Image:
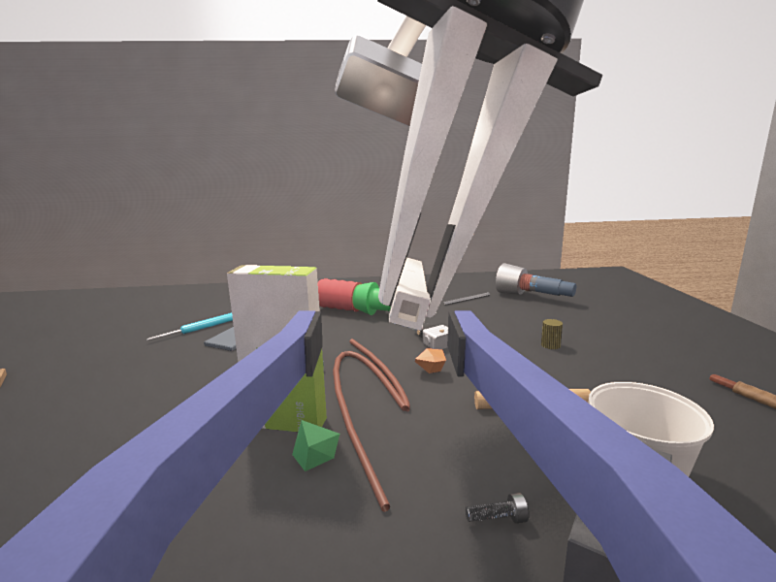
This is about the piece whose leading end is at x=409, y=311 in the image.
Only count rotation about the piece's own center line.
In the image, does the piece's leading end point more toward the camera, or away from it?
toward

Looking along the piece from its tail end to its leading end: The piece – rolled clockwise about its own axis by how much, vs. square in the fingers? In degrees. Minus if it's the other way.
5

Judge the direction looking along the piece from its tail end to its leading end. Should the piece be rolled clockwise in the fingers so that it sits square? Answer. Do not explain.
no
